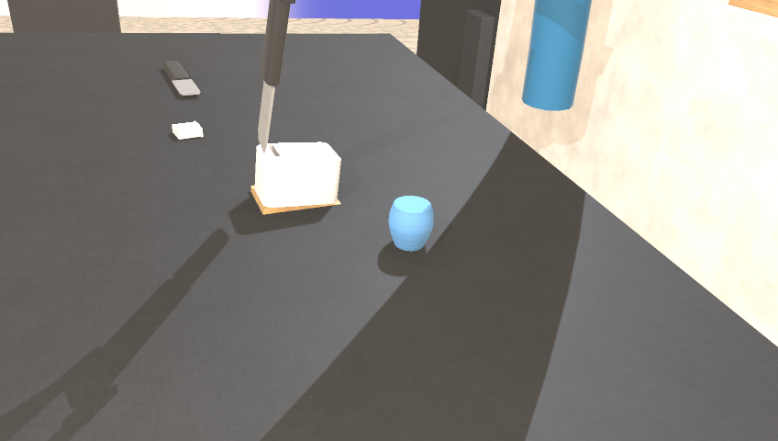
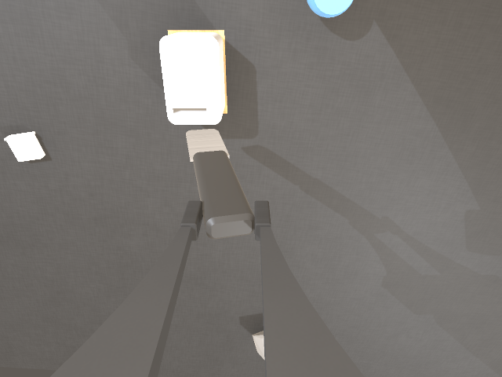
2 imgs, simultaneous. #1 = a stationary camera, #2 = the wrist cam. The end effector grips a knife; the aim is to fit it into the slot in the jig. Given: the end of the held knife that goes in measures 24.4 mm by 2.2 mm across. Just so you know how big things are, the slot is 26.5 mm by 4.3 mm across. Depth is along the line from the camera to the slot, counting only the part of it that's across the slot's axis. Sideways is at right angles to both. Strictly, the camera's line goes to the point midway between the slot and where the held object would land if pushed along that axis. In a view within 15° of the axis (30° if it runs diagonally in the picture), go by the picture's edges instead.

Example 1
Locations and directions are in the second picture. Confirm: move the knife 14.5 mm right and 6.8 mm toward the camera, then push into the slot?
No. That move goes the wrong way. Swing the knife's tail end 11° left and 7° away from the camera, pivoting on its tip. Shift the knife 14.5 mm left and 6.8 mm toward the camera. Then push it straight in.

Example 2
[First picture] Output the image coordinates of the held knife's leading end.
(261, 145)

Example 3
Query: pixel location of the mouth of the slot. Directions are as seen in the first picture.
(274, 150)

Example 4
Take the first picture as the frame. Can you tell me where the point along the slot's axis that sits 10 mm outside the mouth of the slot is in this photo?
(274, 139)

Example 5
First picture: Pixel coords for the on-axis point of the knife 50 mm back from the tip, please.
(268, 91)

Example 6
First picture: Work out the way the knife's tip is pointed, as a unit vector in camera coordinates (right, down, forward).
[-0.23, 0.77, 0.59]

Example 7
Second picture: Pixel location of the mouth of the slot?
(189, 110)

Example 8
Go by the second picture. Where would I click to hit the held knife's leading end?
(201, 130)

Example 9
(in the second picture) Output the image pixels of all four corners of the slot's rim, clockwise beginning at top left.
(172, 107), (206, 107), (206, 113), (173, 113)

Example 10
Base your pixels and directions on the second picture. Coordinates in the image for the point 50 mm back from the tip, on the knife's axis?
(208, 153)

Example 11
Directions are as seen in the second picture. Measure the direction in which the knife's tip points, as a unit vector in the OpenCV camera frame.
[-0.22, -0.45, 0.87]

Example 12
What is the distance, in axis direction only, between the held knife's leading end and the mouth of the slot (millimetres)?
8.2 mm

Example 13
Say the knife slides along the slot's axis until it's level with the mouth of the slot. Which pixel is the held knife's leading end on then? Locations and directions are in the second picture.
(202, 126)

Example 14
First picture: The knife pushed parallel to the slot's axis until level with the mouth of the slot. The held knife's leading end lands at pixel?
(261, 155)

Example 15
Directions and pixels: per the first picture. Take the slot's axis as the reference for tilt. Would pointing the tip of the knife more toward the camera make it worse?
No

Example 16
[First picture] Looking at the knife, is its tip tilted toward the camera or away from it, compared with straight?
away
